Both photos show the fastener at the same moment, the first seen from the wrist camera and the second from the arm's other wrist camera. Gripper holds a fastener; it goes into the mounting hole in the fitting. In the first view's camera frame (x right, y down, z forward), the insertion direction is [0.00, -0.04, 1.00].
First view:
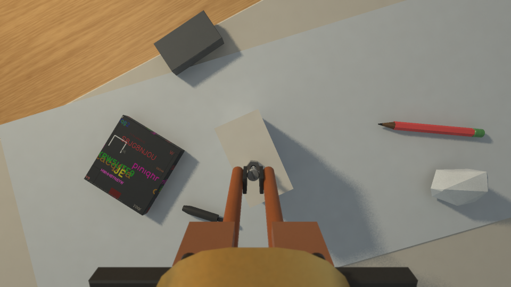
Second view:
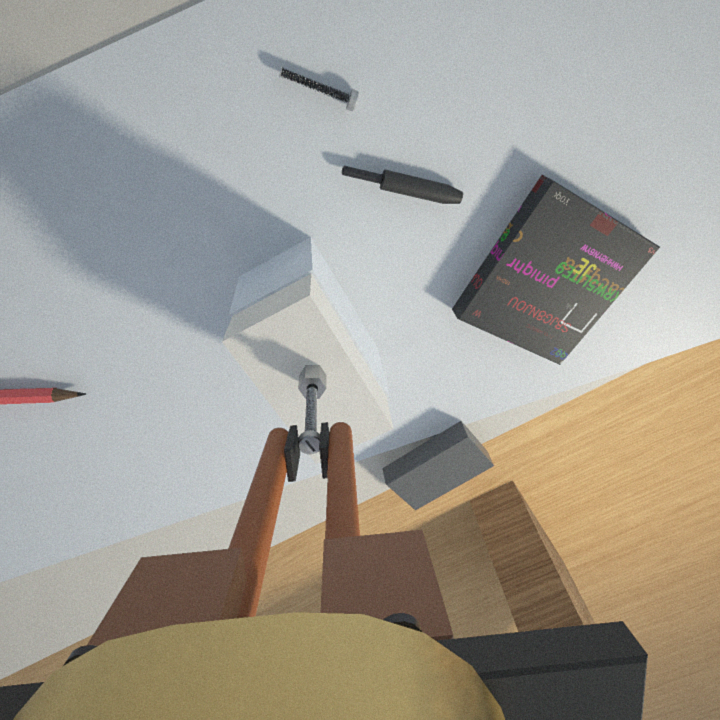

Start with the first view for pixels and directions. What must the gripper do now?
It's lined up and straight, so push it straight in.
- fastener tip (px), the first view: x=253, y=168
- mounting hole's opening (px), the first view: x=253, y=168
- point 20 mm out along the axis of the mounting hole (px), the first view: x=253, y=172
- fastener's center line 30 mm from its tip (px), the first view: x=253, y=175
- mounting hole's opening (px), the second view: x=312, y=388
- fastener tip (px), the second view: x=311, y=391
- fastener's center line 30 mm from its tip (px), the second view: x=310, y=444
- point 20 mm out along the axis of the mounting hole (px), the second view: x=310, y=420
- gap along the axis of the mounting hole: 2.3 mm
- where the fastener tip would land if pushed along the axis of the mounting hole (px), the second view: x=312, y=388
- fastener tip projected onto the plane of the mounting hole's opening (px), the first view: x=253, y=168
